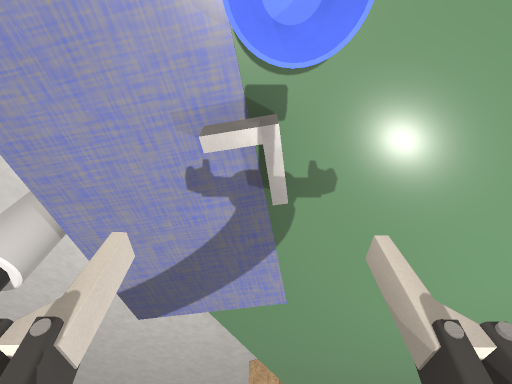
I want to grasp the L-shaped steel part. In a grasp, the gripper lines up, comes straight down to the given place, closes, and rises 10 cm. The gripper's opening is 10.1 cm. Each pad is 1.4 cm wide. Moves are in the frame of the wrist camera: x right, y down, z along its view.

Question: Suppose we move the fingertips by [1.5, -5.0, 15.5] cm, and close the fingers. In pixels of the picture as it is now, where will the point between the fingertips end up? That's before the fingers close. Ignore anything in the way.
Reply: [268, 166]

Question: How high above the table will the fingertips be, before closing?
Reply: 1.4 cm

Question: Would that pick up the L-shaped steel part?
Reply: Yes
